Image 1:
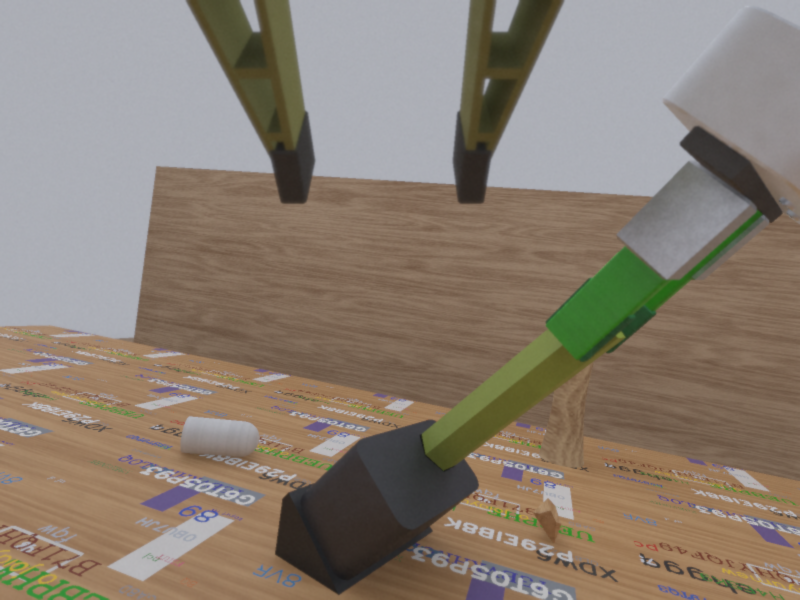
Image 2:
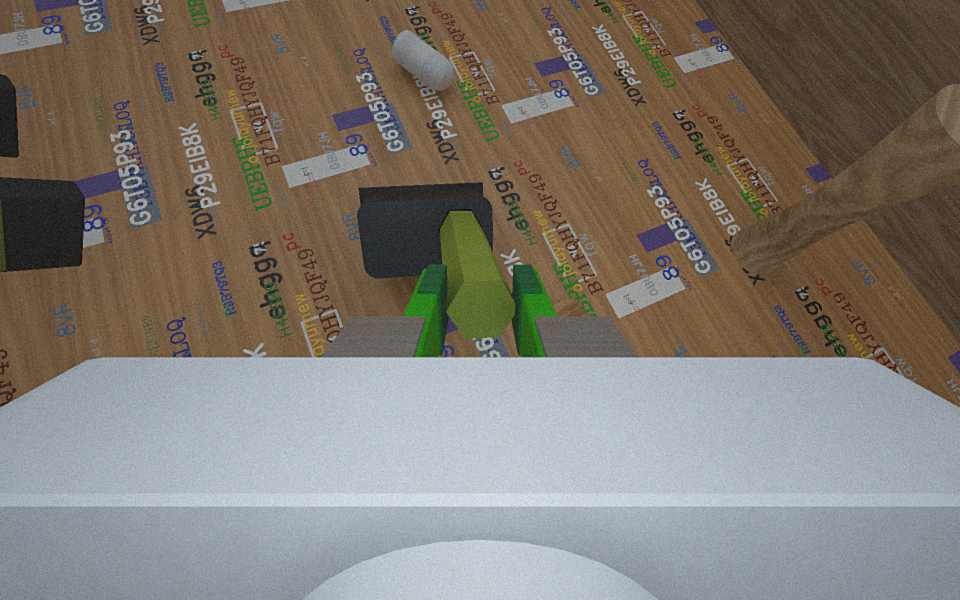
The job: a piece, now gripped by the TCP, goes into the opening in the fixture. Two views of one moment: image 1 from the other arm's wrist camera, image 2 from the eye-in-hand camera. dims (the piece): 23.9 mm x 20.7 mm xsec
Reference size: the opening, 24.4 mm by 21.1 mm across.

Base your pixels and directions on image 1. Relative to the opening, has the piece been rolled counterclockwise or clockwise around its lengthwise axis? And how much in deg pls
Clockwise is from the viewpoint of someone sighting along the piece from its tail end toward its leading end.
Clockwise, 2°
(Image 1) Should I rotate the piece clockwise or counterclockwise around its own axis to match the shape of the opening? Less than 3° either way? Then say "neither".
neither
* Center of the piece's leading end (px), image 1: (438, 449)
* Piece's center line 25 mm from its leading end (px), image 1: (471, 423)
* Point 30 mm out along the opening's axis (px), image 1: (477, 416)
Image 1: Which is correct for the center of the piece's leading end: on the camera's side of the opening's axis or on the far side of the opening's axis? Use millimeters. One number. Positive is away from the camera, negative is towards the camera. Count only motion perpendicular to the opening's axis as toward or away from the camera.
0.1
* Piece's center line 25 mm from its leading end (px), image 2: (464, 241)
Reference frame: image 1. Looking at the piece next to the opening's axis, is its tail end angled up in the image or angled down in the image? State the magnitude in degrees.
Down, 2°
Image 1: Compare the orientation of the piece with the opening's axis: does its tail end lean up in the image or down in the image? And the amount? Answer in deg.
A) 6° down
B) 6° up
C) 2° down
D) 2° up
C
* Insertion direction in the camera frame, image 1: [-0.63, 0.68, 0.37]
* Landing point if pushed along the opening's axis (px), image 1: (437, 450)
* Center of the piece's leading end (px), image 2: (460, 229)
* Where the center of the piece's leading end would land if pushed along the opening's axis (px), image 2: (460, 228)
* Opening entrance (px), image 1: (437, 450)
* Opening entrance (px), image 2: (460, 228)
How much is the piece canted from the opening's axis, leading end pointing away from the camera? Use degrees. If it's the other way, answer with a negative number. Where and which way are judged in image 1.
4
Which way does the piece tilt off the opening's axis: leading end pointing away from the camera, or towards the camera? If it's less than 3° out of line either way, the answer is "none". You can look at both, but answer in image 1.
Away
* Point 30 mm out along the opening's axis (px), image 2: (467, 241)
